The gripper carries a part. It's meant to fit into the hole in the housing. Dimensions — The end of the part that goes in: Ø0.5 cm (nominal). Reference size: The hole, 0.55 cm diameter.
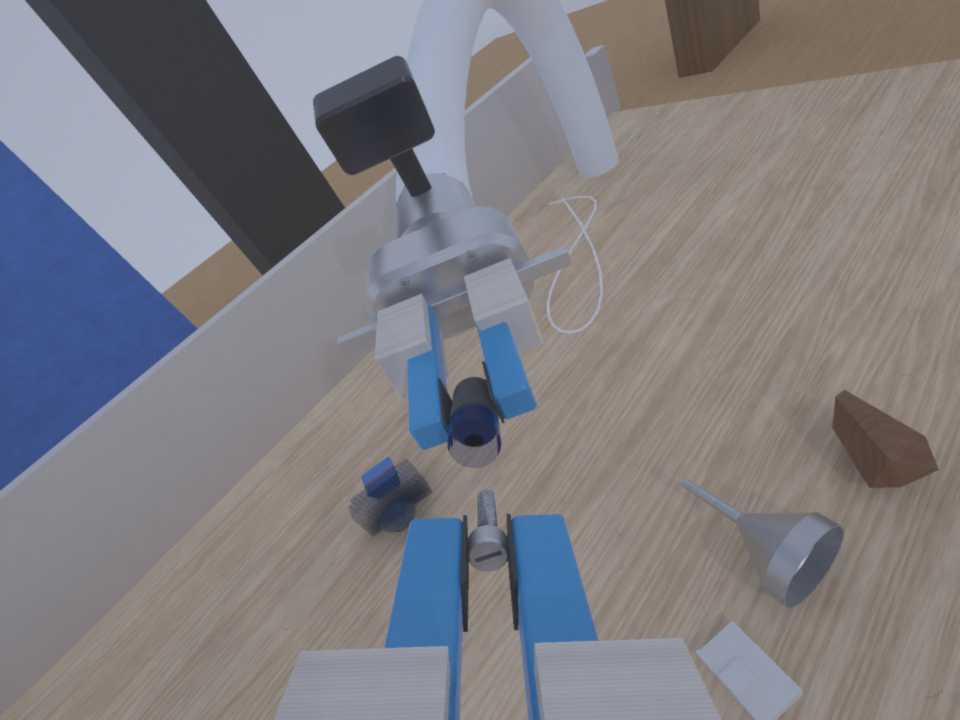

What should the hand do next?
Tilt the part's tail end 2.3° towards the camera, pivoting on its tip. Shift the part 3.3 mm left and 2.4 mm towards the camera. Then push it straight in.

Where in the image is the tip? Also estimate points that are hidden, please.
[486, 495]

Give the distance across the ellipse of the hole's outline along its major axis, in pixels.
17

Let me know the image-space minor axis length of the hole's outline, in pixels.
16

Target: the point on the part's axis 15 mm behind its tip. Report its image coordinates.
[487, 532]

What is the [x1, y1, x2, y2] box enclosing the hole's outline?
[465, 436, 483, 452]

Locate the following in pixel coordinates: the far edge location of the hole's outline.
[474, 452]

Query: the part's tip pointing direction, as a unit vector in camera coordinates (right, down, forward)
[-0.01, -0.34, 0.94]

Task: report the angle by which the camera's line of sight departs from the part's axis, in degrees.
34.8

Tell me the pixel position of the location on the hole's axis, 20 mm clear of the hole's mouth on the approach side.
[474, 476]

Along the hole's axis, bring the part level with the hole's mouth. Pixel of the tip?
[484, 450]

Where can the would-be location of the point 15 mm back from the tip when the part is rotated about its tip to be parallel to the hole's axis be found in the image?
[487, 530]

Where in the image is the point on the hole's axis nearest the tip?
[474, 488]
